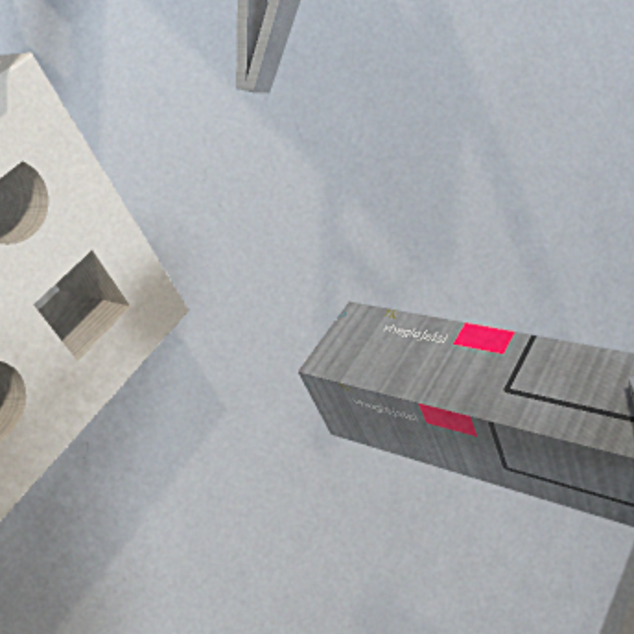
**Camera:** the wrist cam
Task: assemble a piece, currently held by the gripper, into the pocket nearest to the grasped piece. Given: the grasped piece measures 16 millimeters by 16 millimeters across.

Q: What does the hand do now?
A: It's lined up and straight, so guide it straight in.
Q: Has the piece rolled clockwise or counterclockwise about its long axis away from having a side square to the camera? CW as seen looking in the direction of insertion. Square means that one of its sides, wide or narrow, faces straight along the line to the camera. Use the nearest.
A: Clockwise
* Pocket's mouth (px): (84, 305)
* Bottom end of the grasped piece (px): (338, 367)
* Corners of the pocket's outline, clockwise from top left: (33, 304), (92, 249), (130, 306), (77, 361)
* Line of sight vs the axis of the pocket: 37°
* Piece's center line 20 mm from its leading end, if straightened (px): (442, 393)
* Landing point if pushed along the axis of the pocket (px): (83, 305)
